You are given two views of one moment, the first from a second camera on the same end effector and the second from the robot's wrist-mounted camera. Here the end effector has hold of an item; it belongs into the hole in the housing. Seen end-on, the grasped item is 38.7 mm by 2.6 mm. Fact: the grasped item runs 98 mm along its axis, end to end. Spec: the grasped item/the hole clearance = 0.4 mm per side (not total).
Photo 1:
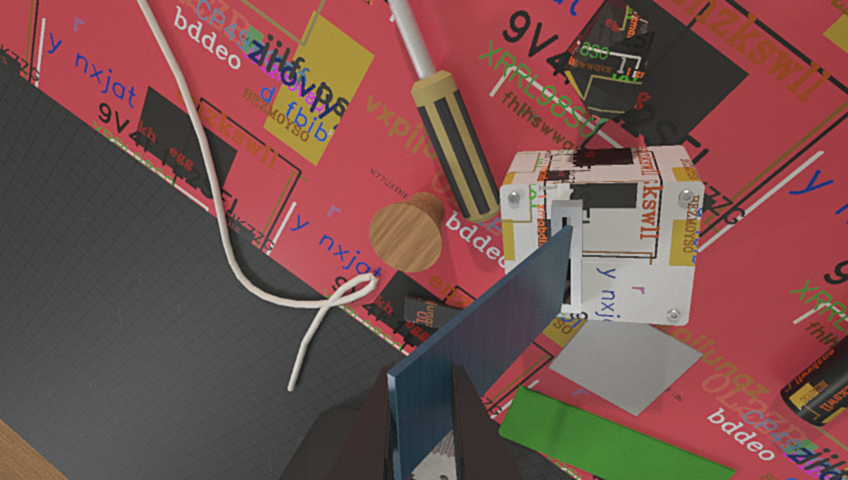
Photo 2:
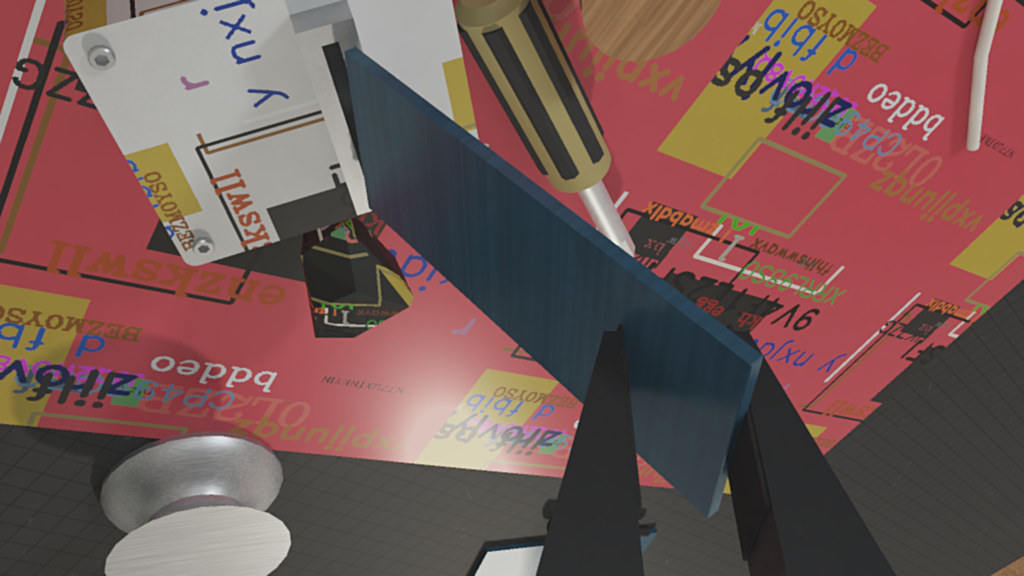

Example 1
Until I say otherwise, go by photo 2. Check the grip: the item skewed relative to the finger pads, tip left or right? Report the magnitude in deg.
39° left
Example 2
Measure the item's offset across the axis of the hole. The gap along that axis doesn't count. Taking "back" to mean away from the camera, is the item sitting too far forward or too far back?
too far forward
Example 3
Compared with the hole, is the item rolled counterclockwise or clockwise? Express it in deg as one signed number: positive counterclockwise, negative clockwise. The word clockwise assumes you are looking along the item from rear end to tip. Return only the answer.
-7
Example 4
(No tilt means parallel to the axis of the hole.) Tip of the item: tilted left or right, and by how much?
Left by 22°
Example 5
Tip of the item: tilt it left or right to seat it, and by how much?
Right by 22°
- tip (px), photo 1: (564, 269)
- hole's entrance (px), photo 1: (566, 262)
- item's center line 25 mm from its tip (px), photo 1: (533, 299)
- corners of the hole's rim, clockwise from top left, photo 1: (561, 216), (571, 216), (571, 304), (562, 304)
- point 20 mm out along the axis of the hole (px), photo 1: (563, 289)
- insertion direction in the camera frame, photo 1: [0.30, -0.45, 0.84]
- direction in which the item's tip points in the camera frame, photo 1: [0.63, -0.38, 0.68]
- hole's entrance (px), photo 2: (355, 125)
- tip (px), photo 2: (362, 132)
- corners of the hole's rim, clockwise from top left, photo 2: (321, 46), (338, 41), (384, 192), (370, 197)
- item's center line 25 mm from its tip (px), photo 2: (434, 193)
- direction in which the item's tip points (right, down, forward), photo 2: [-0.64, -0.55, 0.54]
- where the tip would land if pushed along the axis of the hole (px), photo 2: (358, 120)
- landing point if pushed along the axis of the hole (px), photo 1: (564, 264)
